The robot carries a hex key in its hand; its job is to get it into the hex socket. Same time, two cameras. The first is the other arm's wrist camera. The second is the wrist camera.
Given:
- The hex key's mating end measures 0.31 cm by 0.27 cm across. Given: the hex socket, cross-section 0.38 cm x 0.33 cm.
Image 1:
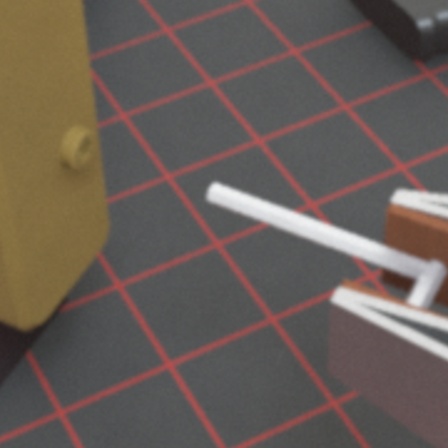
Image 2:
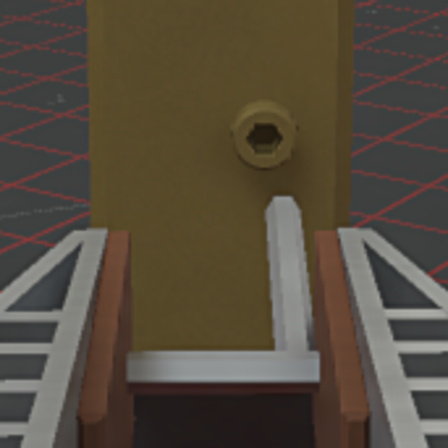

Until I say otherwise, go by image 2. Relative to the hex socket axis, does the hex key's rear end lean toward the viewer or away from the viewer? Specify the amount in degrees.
away, 1 degree
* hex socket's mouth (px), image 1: (84, 151)
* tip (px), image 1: (211, 192)
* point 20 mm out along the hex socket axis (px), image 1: (195, 192)
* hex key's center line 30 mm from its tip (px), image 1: (394, 261)
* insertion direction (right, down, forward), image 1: [-0.87, -0.32, 0.38]
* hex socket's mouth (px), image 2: (264, 139)
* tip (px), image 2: (282, 210)
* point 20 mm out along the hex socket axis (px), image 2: (269, 201)
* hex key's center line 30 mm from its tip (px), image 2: (294, 340)
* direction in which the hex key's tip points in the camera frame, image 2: [0.00, -0.29, 0.96]
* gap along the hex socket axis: 2.20 cm
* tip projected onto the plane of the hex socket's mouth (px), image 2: (275, 141)
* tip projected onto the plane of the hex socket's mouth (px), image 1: (88, 147)
